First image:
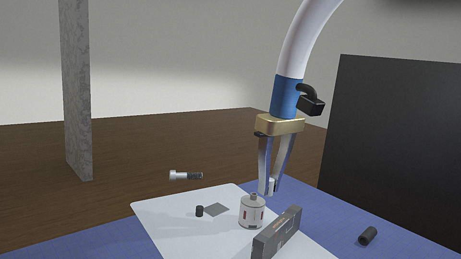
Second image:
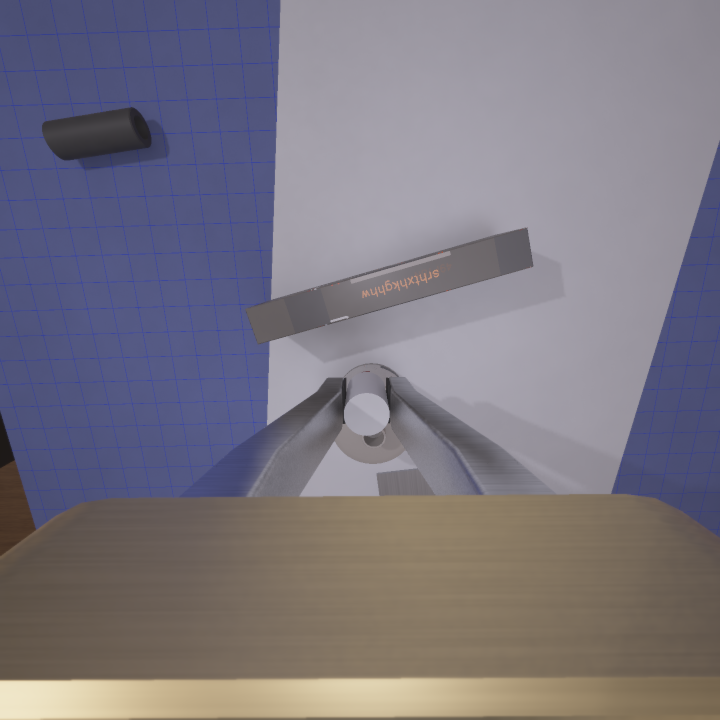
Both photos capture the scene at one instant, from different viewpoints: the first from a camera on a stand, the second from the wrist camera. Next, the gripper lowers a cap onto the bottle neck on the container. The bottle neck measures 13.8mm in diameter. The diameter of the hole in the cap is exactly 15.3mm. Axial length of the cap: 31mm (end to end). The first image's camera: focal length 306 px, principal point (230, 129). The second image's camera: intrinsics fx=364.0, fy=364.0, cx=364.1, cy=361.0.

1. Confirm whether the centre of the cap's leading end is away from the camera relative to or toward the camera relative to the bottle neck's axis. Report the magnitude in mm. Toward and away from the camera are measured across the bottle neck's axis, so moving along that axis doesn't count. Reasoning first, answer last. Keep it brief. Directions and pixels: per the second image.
The second image: leading end at (366, 390), bottle neck at (373, 437)
The first image: leading end at (267, 194), bottle neck at (253, 193)
Let g be the gap along the axis, d the offset away from the second image's camera, and s the offset to the right in the second image
s ≈ -3.0 mm
In the second image it looks -23.4 mm out along the axis: 0.45 g + 0.89 d + 0.01 s = -23.4
In the first image it looks 2.6 mm out along the axis: 0.9 g + 0.29 d - 0.33 s = 2.6
Solving: g = 12.2 mm, d = -32.4 mm
Answer: 32.4 mm toward
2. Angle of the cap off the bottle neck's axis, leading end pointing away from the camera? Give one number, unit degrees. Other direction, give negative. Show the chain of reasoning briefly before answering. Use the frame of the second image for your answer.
Leading end at (366, 390)
30 mm back along its center line: (366, 413)
If it were straight, that would be at (366, 413)
The difference has a component of 0.0 px away from the camera
At about 2.21 px/mm, that's 0.0 / 2.21 = 0.0 mm
Its rear end leans asin(0.0 / 30) = 0° that way
Answer: 0
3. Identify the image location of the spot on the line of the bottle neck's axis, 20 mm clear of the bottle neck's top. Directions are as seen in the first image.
(255, 184)
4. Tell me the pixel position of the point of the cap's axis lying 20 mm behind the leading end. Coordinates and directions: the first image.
(268, 184)
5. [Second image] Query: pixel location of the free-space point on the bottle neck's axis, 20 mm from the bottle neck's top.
(374, 455)
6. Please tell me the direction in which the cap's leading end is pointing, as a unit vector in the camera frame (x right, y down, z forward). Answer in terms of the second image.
[0.00, -0.25, 0.97]
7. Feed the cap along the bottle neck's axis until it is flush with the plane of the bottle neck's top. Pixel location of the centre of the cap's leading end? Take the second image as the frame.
(366, 382)
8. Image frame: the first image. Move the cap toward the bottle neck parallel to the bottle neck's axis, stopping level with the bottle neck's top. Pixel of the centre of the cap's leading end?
(266, 200)
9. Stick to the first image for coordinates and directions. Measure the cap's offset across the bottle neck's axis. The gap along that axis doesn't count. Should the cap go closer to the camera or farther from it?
Farther
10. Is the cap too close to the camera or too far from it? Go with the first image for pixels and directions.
Too close
